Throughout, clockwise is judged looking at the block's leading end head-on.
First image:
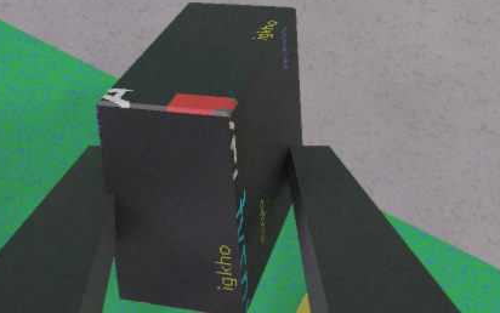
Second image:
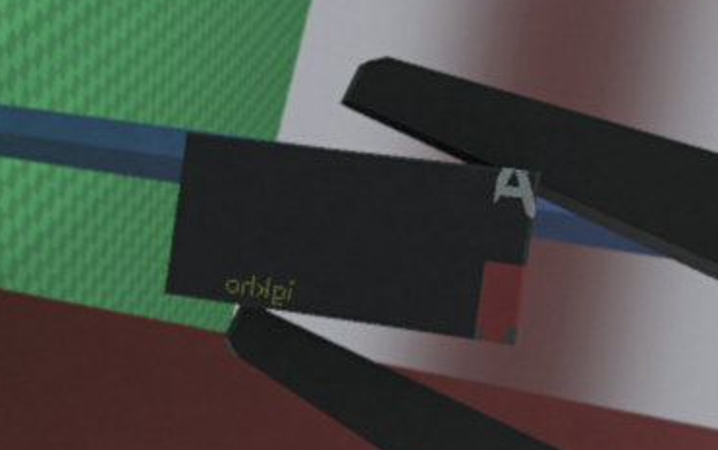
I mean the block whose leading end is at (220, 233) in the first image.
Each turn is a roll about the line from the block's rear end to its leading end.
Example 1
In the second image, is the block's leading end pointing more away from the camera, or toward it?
Toward
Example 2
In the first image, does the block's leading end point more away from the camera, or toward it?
Away
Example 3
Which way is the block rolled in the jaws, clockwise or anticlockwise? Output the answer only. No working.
Anticlockwise
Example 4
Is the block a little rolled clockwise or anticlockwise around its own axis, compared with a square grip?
Anticlockwise
